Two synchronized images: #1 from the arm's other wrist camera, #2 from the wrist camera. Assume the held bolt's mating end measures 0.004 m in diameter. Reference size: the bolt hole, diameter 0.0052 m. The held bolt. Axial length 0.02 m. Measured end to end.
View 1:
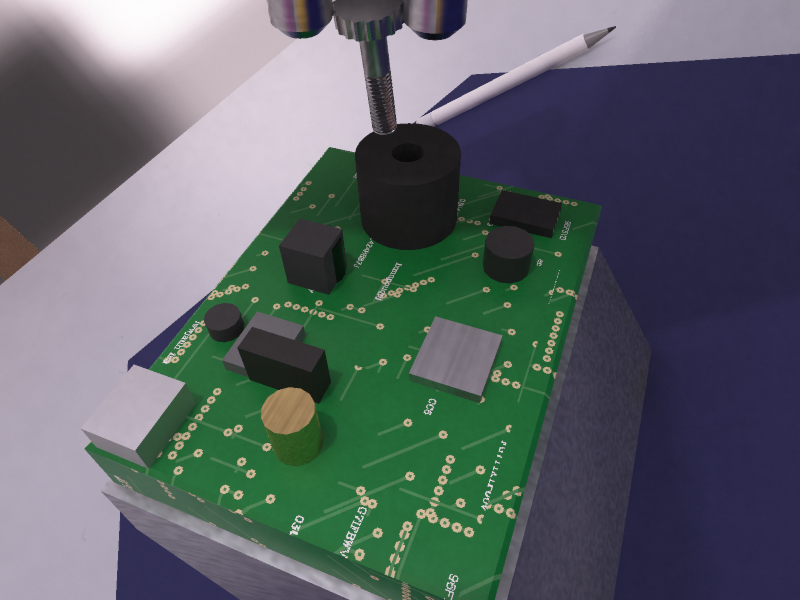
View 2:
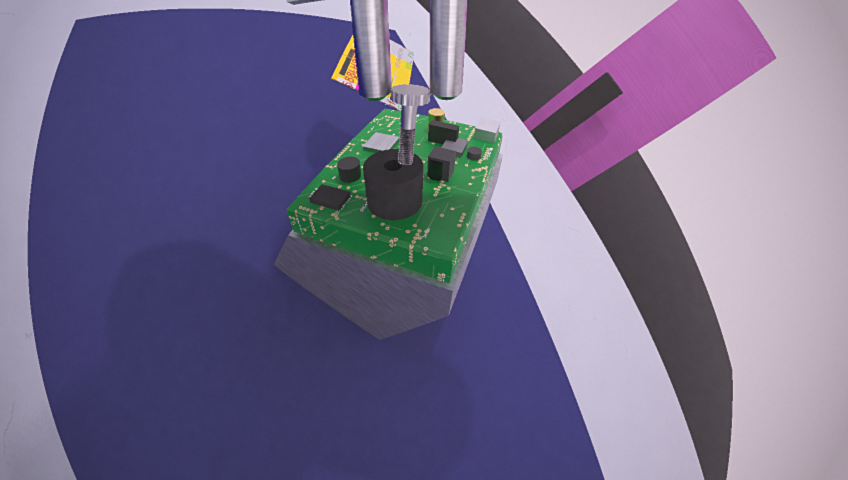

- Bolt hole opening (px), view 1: (407, 152)
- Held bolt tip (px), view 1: (384, 127)
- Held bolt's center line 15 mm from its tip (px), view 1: (373, 39)
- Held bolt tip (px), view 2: (405, 162)
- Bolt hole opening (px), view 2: (393, 165)
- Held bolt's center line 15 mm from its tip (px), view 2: (409, 109)
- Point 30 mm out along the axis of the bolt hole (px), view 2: (389, 62)
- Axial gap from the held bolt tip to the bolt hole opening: 3.0 mm
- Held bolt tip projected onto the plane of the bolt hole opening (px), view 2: (405, 170)
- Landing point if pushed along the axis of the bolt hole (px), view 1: (385, 143)
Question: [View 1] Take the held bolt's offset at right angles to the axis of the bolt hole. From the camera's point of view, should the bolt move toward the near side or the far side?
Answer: Toward the near side.
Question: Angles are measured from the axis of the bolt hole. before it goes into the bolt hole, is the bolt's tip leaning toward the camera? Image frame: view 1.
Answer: no
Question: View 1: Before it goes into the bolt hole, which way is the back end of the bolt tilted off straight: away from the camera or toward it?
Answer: The back end is tilted 6° toward the camera.
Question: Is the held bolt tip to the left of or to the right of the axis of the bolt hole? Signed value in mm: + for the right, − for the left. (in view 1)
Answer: -3.5
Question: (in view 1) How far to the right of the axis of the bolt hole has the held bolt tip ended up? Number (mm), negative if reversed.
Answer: -3.5
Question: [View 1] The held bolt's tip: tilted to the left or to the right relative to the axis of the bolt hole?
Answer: Right
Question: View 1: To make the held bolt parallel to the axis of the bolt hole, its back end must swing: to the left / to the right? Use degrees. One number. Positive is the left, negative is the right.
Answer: -4
